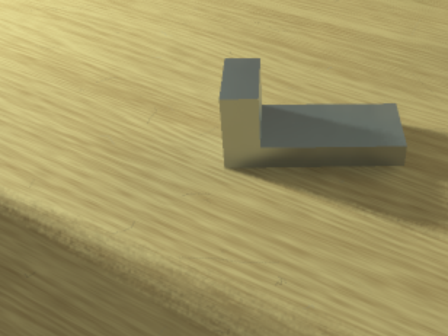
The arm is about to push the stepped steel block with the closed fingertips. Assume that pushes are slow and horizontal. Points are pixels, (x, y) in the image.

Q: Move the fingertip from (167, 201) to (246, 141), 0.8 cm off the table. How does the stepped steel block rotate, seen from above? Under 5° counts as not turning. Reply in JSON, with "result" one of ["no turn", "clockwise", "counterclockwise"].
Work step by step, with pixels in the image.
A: In the image, it goes mostly right.
The center of mass is at (291, 124). Projected to the push's height, it's at (291, 132).
The push's line passes above the center of mass.
Pushing right, above the center of mass, turns it clockwise.
Answer: {"result": "clockwise"}
